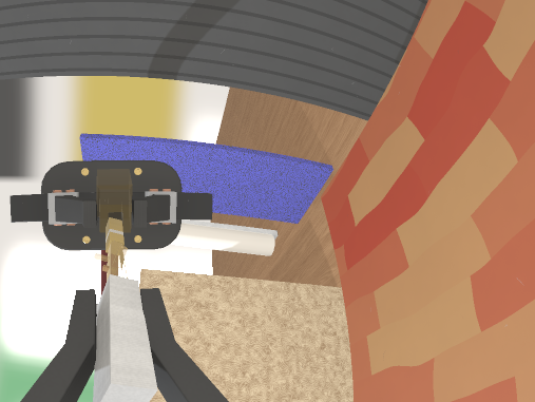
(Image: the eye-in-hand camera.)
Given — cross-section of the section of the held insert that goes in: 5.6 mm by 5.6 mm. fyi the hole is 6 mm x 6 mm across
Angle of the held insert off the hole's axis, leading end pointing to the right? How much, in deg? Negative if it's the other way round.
0.0
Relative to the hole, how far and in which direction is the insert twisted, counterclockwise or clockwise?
It's twisted 17.4° clockwise.
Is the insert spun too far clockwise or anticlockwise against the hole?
clockwise
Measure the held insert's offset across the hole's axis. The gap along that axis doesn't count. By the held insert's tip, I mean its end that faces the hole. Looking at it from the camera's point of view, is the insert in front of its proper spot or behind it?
behind
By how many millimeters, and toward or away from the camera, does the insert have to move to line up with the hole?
0.8 mm toward the camera.
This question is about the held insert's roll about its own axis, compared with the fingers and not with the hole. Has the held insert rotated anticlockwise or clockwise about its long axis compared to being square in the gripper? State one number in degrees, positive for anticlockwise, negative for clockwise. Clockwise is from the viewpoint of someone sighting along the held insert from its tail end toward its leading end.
-17.4
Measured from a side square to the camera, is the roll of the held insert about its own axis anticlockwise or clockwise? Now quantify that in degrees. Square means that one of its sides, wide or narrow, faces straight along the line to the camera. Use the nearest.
20.1° clockwise
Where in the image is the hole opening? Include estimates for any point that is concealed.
[115, 218]
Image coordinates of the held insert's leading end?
[113, 224]
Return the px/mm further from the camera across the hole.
2.1
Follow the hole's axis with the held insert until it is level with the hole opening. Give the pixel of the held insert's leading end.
[113, 220]
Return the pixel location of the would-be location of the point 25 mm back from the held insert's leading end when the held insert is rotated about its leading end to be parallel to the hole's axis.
[115, 259]
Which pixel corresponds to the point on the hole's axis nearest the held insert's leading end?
[115, 222]
